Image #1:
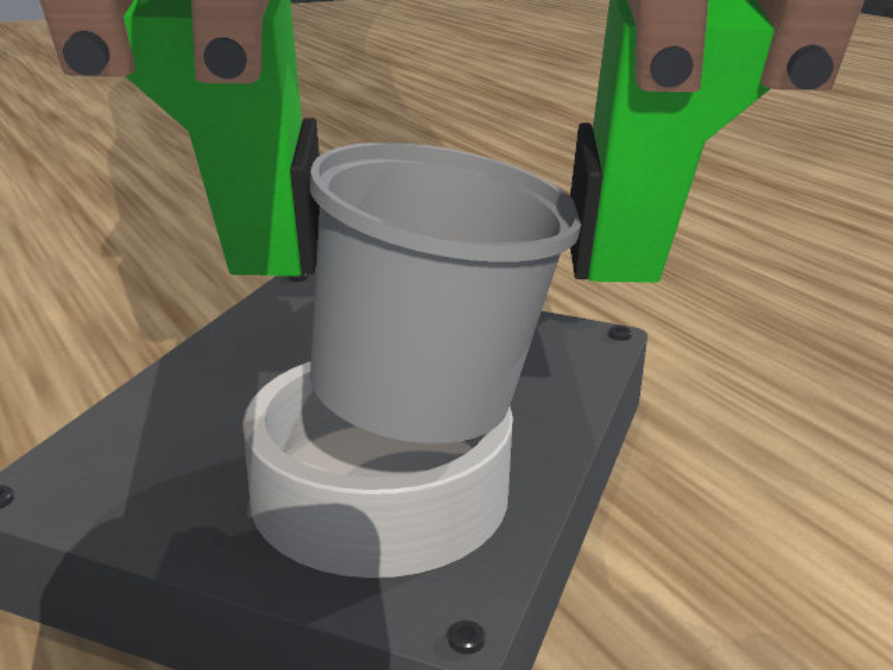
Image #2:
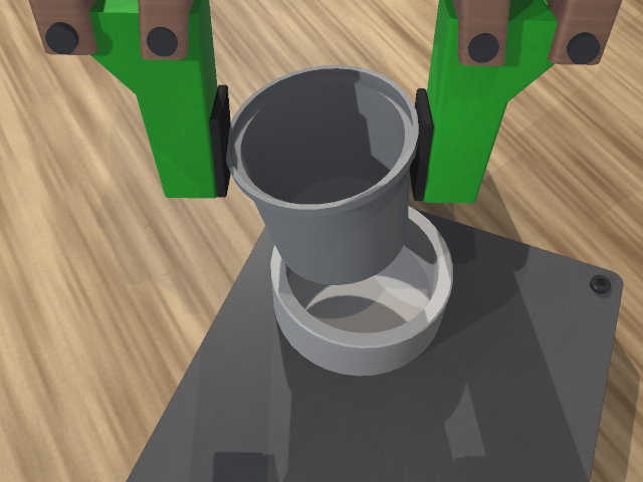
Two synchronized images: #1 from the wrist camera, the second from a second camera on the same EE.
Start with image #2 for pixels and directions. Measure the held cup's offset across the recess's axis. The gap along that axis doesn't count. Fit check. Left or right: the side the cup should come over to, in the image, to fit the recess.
Right

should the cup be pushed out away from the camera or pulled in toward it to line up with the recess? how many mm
pulled in toward the camera, 4 mm

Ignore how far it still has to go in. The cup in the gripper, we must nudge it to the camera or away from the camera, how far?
To the camera, 4 mm.

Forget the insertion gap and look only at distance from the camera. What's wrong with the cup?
Too far from the camera.

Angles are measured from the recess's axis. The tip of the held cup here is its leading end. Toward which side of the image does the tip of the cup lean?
Right

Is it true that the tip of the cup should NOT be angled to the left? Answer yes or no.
no

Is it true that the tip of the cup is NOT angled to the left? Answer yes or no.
yes
